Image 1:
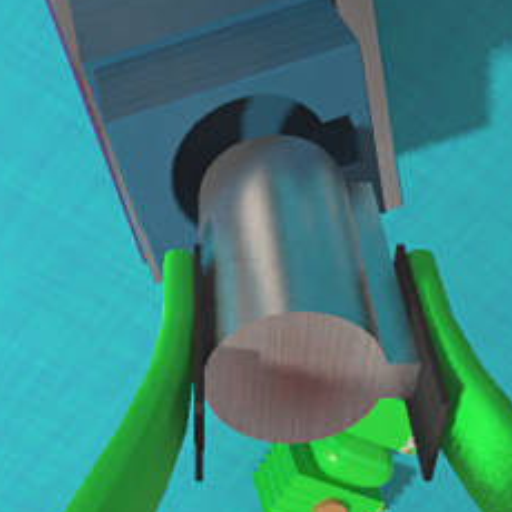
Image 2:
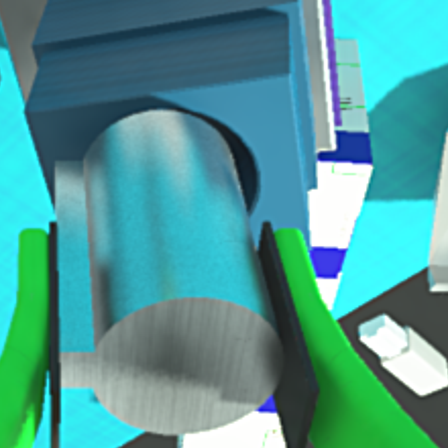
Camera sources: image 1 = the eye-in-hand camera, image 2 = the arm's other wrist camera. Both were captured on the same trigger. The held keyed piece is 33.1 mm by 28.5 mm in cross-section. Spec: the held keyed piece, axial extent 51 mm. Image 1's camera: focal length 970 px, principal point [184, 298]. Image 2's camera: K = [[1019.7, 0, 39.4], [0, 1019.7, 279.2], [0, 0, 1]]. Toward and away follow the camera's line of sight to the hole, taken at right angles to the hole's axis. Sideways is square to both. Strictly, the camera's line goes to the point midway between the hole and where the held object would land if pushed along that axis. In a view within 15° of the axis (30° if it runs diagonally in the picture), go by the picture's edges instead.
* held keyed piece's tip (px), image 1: [272, 198]
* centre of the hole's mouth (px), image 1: [254, 172]
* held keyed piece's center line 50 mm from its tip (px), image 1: [294, 378]
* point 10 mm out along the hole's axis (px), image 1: [266, 199]
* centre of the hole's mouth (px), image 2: [171, 184]
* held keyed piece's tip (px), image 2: [156, 177]
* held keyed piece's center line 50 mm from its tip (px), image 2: [186, 367]
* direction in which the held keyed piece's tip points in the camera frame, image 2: [0.00, -0.64, 0.77]
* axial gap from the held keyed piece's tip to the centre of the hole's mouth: 4.0 mm
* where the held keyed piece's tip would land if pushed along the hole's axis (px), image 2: [158, 165]
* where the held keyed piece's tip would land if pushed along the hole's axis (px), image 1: [267, 188]
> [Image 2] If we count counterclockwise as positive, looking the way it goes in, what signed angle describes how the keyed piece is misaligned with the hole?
-15°
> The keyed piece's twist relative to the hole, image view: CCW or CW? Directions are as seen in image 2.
CW
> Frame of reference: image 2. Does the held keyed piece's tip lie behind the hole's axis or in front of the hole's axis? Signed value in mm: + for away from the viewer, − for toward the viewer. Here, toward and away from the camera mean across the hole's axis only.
-3.8
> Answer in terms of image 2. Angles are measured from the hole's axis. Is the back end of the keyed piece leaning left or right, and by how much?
Right, 9°
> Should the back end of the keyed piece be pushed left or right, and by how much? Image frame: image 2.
Left, 9°
